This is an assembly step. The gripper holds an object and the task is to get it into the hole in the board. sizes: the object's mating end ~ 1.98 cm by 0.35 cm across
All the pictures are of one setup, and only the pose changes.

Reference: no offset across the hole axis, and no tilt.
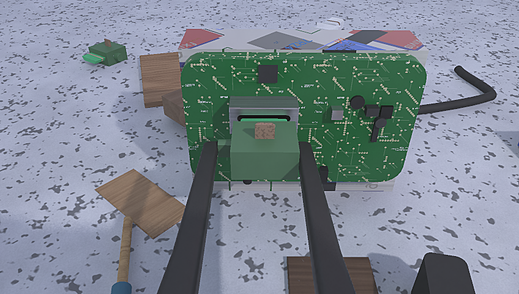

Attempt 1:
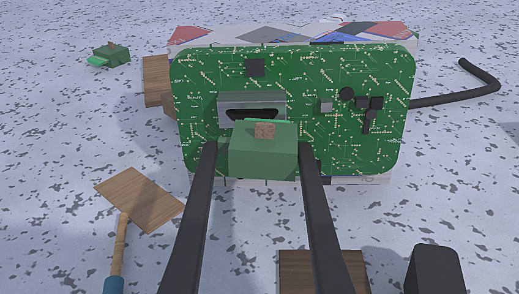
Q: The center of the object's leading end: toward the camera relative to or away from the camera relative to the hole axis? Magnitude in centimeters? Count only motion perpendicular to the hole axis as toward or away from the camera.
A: 0.20 cm away
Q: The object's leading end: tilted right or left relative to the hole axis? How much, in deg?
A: 3° right
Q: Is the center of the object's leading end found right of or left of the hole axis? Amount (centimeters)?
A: 0.66 cm right
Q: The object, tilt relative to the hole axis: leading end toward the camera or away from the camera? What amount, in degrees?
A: 0°
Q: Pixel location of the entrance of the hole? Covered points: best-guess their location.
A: (252, 115)
